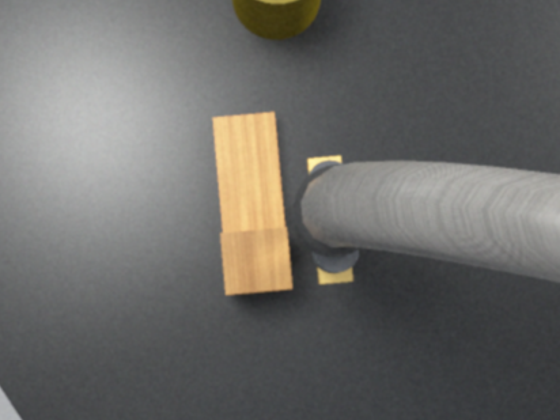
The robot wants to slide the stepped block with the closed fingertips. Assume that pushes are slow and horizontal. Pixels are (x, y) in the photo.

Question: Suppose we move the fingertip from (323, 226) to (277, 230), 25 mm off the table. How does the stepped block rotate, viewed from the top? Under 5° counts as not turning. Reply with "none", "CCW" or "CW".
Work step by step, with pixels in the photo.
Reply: In the photo, it goes mostly left.
The center of mass is at (254, 232).
The push's line passes through the center of mass.
Pushing left, through the center of mass, slides it with almost no turn.
Answer: none
